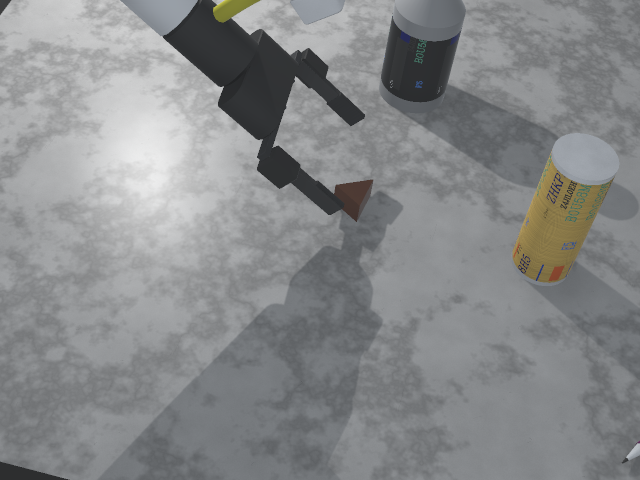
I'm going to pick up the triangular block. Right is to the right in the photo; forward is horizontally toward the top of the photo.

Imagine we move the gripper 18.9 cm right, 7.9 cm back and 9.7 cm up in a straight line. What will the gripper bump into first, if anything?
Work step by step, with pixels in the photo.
Path of the gripper's tip: [347, 163] to [610, 164]
Height above the table: 5.1 cm to 14.8 cm
Nothing is in the way.
Answer: Nothing
